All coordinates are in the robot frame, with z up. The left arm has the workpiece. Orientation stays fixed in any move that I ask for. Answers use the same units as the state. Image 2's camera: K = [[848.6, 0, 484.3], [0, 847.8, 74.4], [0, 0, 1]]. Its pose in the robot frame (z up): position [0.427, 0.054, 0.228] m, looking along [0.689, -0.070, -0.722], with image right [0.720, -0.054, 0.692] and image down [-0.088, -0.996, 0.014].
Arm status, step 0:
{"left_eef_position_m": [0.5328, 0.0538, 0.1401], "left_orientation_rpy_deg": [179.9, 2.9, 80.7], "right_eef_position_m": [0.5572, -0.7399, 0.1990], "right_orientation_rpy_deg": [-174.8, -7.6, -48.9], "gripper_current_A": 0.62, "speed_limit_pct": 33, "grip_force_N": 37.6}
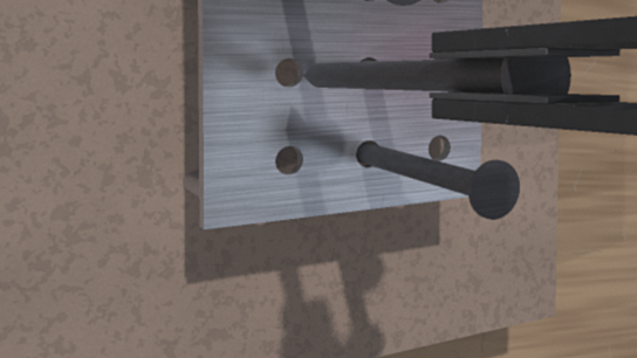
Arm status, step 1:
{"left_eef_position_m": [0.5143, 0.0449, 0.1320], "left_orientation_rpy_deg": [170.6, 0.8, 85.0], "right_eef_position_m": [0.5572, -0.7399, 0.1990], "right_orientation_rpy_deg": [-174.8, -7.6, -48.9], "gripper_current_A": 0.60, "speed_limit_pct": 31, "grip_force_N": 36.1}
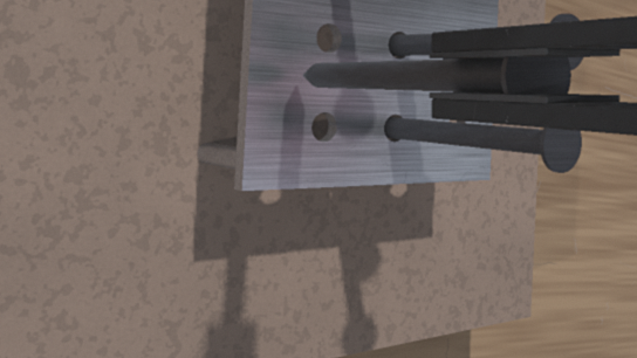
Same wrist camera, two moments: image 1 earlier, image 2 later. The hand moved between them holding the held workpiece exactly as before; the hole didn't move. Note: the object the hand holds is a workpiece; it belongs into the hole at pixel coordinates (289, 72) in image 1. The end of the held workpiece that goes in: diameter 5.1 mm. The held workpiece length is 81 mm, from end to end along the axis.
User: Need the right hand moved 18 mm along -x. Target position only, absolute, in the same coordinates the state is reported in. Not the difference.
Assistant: [0.5392, -0.7399, 0.1990]

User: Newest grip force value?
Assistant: 36.1 N

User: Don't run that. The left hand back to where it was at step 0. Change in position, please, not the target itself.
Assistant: [0.0185, 0.0089, 0.0081]
